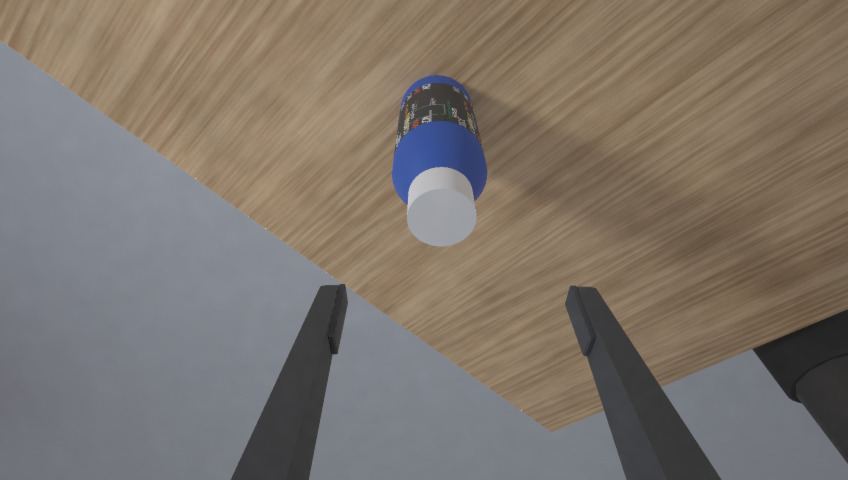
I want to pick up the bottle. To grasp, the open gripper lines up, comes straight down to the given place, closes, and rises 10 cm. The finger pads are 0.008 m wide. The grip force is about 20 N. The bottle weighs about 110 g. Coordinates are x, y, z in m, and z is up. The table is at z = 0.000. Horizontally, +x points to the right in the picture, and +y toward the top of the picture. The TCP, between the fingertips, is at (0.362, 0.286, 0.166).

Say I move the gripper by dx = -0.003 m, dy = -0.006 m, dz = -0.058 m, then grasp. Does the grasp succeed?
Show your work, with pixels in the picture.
Open fingertips: (361, 206) and (521, 207)
Their height above the table: 0.108 m
Way in: clear.
The fingers overlap it by 0.009 m from their tips.
Width at the pads: 0.027 m
Once gripped, the pads press on it head-on.
Weight: about 110 g
Center of mass: (438, 147), 0.001 m horizontally from the middle of where it's gripped
The pads can hold that.
Answer: Yes
